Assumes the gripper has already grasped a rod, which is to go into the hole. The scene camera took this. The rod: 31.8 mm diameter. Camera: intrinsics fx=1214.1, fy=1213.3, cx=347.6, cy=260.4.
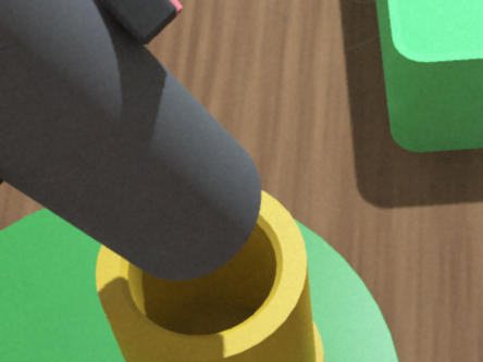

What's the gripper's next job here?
Swing the rod's tail end 18° right and 7° away from the camera, pivoting on its tip. Then guide it straight in.
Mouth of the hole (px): (201, 265)
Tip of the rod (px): (186, 204)
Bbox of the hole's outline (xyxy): [126, 201, 276, 332]
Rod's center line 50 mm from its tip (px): (58, 98)
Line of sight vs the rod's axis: 32°
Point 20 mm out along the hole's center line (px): (189, 217)
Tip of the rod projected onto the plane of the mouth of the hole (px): (202, 266)
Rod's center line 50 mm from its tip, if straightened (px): (146, 40)
